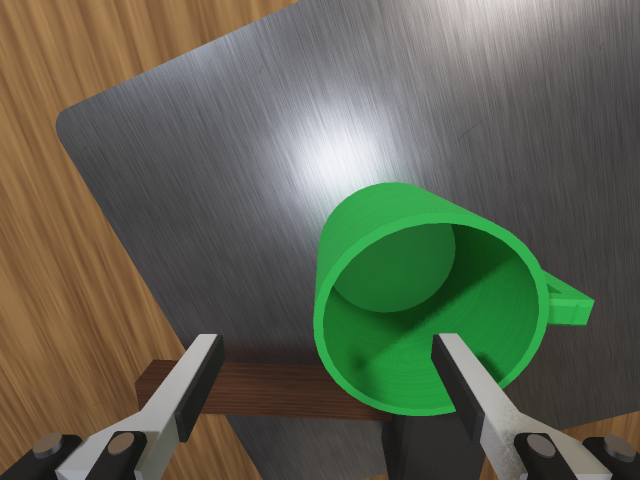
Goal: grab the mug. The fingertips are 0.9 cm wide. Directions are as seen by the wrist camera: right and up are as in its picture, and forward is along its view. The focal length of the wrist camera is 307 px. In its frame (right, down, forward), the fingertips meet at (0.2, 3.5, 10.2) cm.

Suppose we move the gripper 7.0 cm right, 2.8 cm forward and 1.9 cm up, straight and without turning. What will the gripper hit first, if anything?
The mug

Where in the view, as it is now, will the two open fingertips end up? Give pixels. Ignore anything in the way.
(408, 278) and (573, 277)

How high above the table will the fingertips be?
5.4 cm
